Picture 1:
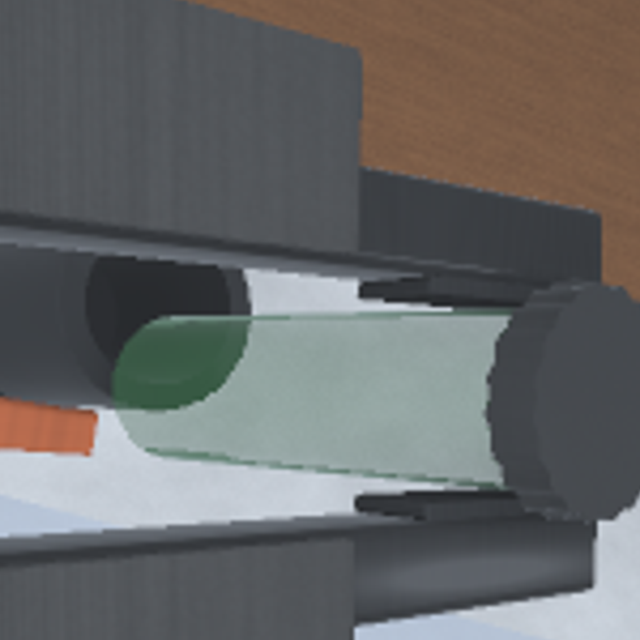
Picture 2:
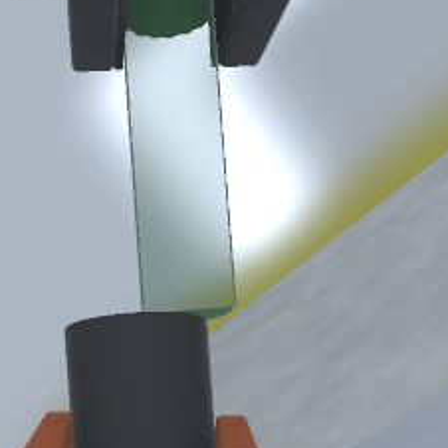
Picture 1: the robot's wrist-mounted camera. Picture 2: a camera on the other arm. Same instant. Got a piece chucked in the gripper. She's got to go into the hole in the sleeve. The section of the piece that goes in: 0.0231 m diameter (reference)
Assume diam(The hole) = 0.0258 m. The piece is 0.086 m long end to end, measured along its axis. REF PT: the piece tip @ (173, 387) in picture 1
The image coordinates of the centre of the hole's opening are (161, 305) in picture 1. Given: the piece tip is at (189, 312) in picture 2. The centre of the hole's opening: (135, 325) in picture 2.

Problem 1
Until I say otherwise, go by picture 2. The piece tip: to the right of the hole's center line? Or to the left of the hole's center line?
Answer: Right
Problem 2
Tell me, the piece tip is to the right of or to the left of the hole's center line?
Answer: Right
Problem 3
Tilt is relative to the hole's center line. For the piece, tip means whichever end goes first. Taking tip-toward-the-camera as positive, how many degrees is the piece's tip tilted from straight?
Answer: 4 degrees
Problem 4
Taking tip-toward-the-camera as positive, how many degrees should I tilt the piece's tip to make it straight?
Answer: -4 degrees
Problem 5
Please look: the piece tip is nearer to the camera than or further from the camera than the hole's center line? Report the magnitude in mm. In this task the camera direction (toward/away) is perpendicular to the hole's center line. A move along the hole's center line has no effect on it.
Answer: Further, 2 mm
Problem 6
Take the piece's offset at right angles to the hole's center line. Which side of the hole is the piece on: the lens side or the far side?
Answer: the far side
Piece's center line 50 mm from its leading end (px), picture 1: (394, 395)
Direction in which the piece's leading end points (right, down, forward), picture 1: [-0.82, -0.04, 0.57]
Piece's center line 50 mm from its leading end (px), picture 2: (174, 112)
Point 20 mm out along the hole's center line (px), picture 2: (129, 241)
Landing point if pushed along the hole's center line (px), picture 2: (190, 322)
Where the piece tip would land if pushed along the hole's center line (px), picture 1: (165, 387)
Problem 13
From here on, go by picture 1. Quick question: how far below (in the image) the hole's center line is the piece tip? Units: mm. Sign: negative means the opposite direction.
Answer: 13
